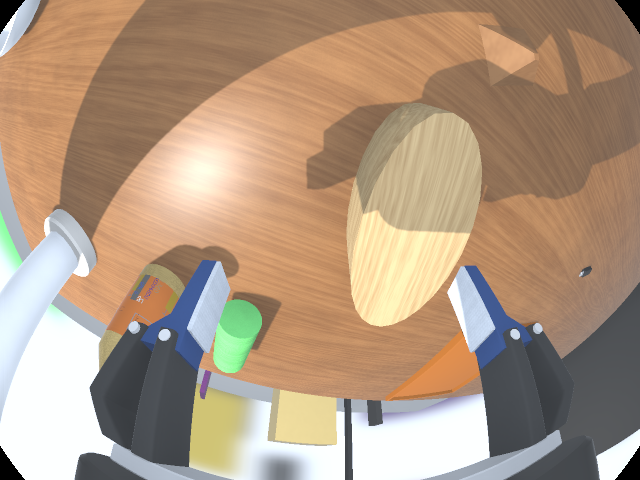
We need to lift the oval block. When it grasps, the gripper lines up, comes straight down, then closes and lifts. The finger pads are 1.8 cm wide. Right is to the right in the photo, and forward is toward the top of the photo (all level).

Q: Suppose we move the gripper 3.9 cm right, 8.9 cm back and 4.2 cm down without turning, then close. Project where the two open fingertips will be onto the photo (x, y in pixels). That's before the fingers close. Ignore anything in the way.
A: (316, 316) and (436, 313)

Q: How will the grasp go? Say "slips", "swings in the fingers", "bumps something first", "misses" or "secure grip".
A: misses

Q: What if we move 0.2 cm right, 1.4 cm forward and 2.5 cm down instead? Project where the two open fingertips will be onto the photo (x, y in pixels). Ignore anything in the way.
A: (239, 220) and (447, 226)

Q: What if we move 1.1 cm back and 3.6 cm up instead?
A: (210, 358) and (469, 356)
